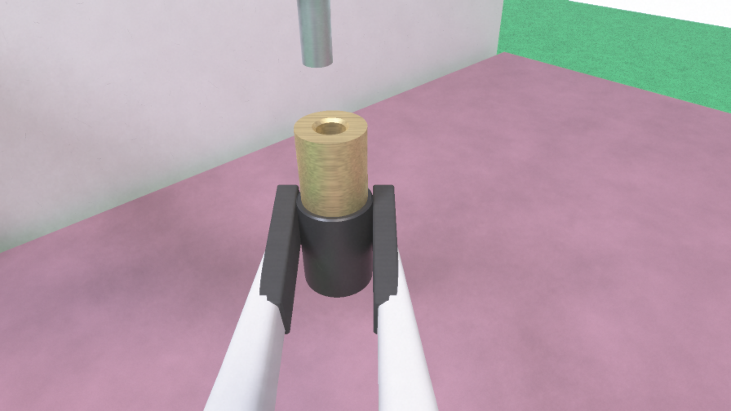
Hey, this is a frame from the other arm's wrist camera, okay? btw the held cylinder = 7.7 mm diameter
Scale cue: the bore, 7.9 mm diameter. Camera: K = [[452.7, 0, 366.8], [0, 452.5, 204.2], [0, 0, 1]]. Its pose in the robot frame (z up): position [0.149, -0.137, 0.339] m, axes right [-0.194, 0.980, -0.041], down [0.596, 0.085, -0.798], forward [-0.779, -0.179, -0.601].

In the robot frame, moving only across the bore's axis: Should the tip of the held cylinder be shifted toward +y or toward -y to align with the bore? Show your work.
Move to the right ≈ 2.3 mm, along [-0.29, 0.96, -0.04]
Move away from the viewer ≈ -6.5 mm, along [-0.96, -0.29, -0.01]
y: 2.3 × 0.96 + -6.5 × -0.29 = 4.1 mm
Answer: +y
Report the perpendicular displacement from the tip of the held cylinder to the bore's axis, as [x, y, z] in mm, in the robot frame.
[5.5, 4.1, 0.0]
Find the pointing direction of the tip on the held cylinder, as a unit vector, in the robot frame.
[-0.02, -0.05, -1.00]
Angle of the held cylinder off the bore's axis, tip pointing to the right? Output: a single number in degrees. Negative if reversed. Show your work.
Tip at (317, 61)
10 mm back along its center line: (314, 20)
If it were straight, that would be at (314, 20)
The difference has a component of 0.1 px to the right
At about 4.24 px/mm, that's 0.1 / 4.24 = 0.0 mm
Its tail end leans asin(0.0 / 10) = 0° that way
Answer: 0
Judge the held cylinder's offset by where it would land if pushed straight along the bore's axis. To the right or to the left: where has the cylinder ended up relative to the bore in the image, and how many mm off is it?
To the left, 2.3 mm
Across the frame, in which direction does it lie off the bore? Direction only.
left
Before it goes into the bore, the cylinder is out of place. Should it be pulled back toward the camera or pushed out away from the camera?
Pulled back
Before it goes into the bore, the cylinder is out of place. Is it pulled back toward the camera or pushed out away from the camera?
Pushed out
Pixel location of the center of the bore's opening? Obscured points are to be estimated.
(330, 126)
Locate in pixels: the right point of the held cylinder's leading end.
(332, 61)
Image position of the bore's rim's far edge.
(330, 119)
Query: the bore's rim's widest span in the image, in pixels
31 px
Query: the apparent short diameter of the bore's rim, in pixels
14 px
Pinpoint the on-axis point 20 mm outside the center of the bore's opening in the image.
(326, 47)
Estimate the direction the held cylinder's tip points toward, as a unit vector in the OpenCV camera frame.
[0.00, 0.78, 0.62]
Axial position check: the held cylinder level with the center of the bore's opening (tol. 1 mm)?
No
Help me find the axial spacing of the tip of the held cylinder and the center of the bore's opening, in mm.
14.6 mm
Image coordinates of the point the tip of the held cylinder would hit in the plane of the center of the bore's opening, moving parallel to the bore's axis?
(321, 115)
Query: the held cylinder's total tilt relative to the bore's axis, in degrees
2 degrees
